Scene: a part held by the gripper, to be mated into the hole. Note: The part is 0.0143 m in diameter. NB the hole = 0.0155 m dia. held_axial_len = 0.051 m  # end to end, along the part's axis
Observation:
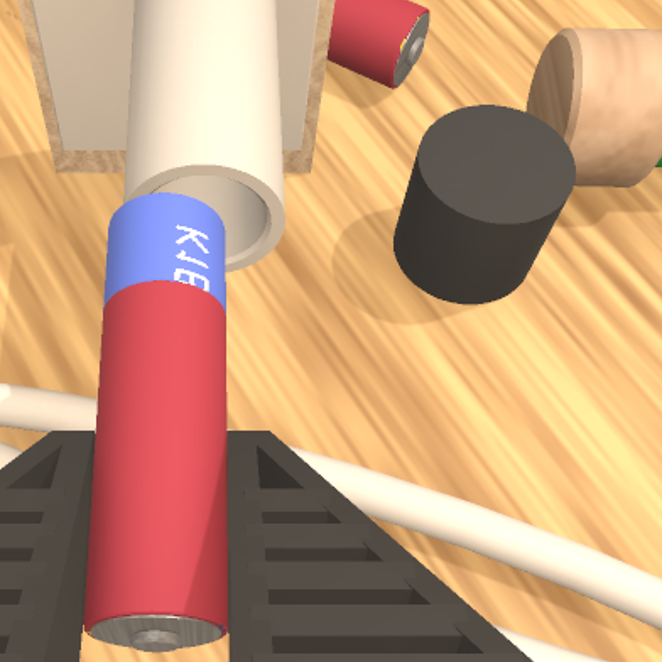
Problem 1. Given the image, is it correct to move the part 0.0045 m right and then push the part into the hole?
Yes. It's already straight, so go ahead.

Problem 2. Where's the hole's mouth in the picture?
[204, 224]

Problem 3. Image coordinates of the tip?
[167, 231]

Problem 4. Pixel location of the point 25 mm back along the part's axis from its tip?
[162, 411]

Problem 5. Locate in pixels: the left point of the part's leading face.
[108, 230]

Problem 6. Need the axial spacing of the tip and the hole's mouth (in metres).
0.0012

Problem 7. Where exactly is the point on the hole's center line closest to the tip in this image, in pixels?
[204, 232]

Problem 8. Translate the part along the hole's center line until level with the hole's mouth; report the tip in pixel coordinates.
[167, 223]
